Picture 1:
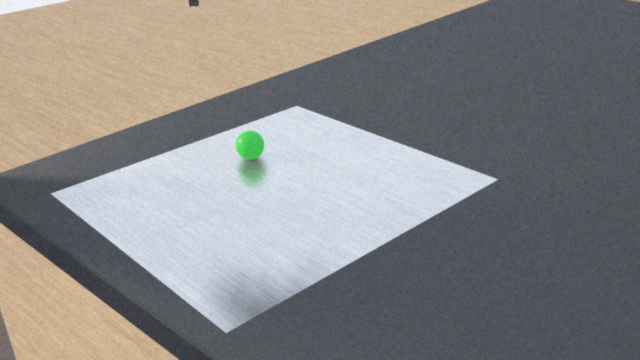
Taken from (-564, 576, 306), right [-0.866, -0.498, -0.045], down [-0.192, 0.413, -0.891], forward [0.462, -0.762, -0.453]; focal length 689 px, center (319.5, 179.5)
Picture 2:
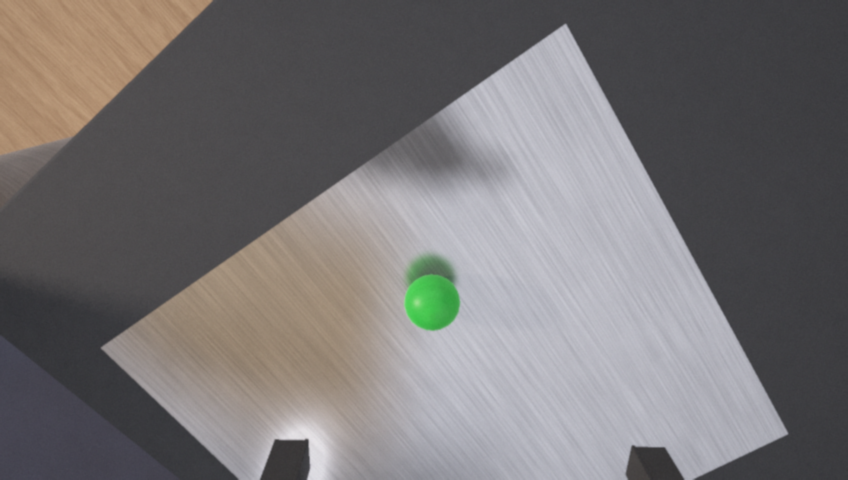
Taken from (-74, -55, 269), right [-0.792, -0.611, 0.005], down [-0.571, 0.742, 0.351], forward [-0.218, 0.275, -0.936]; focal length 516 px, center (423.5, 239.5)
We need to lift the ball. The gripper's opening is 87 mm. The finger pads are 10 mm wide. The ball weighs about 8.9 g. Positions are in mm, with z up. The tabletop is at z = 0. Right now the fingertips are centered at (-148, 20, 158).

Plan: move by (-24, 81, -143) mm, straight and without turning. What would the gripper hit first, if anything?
Nothing

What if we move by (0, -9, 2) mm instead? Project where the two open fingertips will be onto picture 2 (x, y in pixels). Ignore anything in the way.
(327, 436) and (656, 442)

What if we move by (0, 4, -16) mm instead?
(313, 422) and (599, 428)

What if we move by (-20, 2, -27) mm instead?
(374, 424) and (636, 430)
